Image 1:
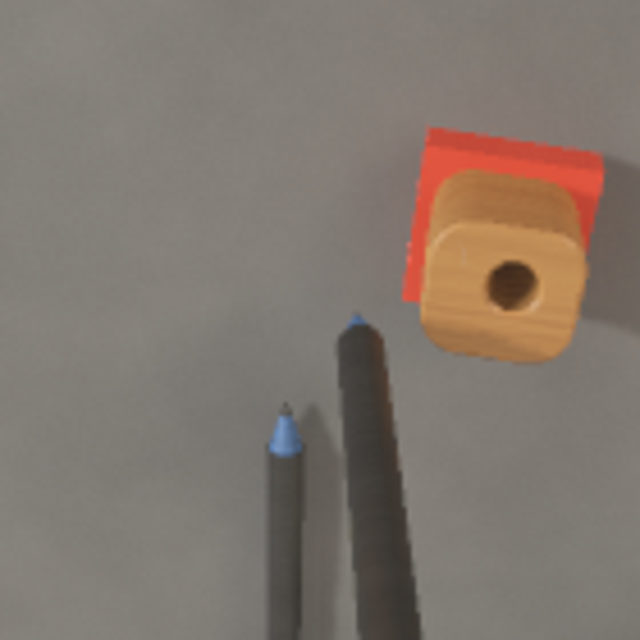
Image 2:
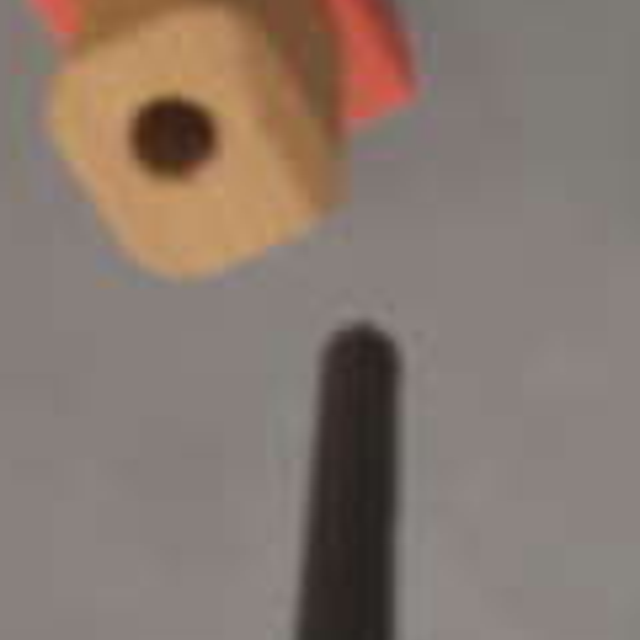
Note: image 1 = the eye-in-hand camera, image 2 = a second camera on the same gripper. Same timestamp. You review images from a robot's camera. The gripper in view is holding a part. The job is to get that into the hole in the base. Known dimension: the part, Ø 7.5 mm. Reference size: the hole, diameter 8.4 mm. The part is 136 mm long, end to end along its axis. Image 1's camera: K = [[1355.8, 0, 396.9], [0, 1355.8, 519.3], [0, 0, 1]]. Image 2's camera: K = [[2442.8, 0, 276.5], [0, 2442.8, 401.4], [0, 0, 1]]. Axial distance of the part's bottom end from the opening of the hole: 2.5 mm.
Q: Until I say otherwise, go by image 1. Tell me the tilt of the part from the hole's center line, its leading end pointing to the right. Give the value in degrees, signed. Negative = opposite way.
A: -7

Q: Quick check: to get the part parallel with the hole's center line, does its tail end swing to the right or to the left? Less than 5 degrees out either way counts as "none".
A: left

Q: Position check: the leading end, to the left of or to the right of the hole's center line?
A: left

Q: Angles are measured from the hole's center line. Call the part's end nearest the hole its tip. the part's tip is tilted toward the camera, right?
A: yes

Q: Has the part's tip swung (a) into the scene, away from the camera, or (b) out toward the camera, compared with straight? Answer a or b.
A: b

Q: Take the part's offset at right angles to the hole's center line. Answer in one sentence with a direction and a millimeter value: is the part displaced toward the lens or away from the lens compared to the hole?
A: It is displaced 5.0 mm away from the lens.
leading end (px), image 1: [357, 314]
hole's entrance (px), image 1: [513, 289]
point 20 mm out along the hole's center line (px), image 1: [516, 342]
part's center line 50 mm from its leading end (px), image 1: [376, 500]
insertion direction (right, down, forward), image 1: [0.05, -0.54, 0.84]
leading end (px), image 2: [363, 322]
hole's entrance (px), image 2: [173, 139]
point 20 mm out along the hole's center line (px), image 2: [153, 243]
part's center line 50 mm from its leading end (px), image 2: [349, 565]
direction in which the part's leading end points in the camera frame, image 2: [0.05, -0.40, 0.91]
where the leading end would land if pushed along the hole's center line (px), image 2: [363, 309]
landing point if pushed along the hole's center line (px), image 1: [358, 308]
